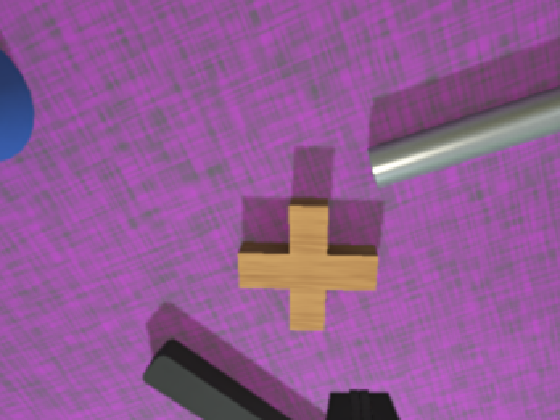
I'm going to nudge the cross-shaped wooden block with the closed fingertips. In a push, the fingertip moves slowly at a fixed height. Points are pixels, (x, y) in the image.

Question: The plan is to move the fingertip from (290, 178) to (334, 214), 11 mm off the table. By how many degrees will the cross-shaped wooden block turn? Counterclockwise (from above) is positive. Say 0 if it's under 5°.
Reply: -23

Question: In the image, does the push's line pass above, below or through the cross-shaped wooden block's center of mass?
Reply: Above it

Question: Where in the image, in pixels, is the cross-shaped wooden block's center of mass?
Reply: (308, 265)
